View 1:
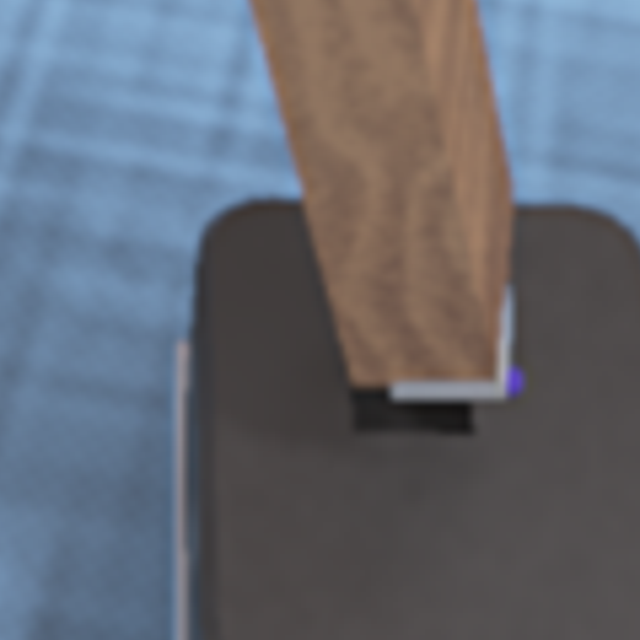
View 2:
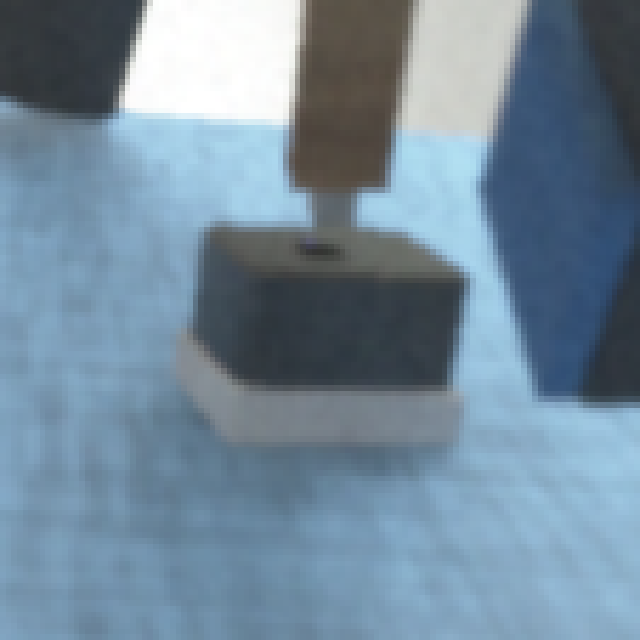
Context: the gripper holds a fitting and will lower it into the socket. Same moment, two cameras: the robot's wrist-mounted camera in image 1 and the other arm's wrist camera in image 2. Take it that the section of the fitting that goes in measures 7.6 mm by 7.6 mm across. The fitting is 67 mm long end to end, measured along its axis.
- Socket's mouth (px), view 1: (409, 380)
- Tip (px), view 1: (454, 357)
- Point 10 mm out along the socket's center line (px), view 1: (426, 297)
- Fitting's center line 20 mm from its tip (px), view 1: (405, 148)
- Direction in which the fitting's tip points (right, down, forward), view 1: [0.22, 0.81, 0.55]
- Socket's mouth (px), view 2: (321, 250)
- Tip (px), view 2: (330, 217)
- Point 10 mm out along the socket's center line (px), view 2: (329, 194)
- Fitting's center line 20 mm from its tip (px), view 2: (343, 114)
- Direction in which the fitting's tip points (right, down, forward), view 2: [0.00, 0.79, 0.61]
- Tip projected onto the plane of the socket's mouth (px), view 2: (325, 247)
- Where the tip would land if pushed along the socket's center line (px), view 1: (444, 401)

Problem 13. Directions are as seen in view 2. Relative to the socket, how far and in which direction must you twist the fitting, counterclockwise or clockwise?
Twist it 11° counterclockwise.

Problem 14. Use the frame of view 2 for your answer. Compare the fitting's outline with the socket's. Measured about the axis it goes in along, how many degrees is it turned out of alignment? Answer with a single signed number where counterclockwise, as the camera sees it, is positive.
-11 degrees

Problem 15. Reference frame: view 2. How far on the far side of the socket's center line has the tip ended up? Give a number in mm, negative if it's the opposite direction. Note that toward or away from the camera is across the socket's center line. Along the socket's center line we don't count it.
2.8

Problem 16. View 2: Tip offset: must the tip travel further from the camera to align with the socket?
No

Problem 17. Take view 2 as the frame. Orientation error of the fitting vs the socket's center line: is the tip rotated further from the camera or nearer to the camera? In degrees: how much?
18 degrees further
